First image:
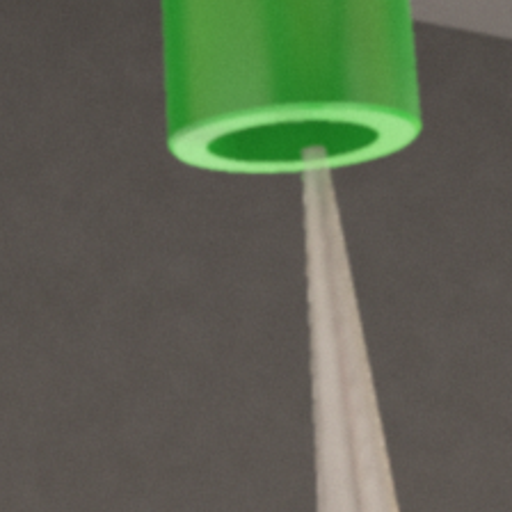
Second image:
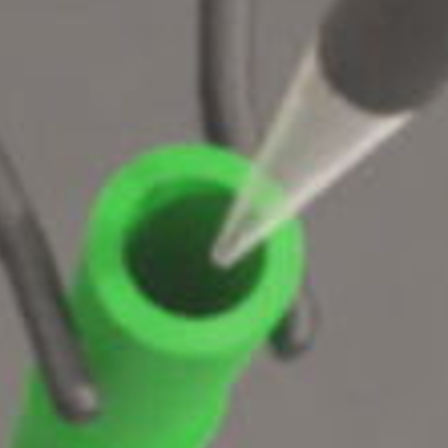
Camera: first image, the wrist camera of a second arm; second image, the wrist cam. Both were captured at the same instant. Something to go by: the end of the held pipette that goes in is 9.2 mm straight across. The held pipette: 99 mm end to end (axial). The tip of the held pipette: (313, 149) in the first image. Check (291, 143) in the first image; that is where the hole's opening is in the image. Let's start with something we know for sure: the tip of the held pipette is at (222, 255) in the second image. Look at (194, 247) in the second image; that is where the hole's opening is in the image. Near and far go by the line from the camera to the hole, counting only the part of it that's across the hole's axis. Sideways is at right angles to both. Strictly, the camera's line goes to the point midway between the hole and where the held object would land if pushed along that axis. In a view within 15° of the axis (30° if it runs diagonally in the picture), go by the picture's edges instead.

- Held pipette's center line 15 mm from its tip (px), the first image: (334, 324)
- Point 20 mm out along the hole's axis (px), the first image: (306, 381)
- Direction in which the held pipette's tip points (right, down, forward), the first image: [-0.06, -0.98, 0.20]
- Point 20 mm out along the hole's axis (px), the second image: (225, 185)
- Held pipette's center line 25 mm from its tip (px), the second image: (284, 176)
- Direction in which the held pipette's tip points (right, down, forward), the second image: [-0.12, 0.22, 0.97]
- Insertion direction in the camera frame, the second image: [-0.05, 0.22, 0.97]
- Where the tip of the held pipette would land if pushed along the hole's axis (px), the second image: (222, 255)
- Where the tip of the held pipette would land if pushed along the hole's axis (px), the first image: (313, 147)
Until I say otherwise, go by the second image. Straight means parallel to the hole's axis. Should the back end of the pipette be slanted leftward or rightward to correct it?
It should be slanted leftward.
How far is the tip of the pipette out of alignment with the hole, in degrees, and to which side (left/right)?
3 degrees, left
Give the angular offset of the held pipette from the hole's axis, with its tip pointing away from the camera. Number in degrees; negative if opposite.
-2
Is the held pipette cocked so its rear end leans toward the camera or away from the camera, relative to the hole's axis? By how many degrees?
2 degrees away
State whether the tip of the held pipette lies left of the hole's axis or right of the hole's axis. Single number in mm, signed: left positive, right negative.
-3
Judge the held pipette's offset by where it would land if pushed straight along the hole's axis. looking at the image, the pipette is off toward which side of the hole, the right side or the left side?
the right side
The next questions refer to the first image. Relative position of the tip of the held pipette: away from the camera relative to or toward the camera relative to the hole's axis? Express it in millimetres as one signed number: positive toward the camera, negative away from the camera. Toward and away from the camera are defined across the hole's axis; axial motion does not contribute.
-2
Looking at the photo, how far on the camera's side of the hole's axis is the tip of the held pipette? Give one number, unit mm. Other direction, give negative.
-2
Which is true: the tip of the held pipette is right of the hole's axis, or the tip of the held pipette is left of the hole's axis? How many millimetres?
2 mm right
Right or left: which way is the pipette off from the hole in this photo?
It's off to the right.
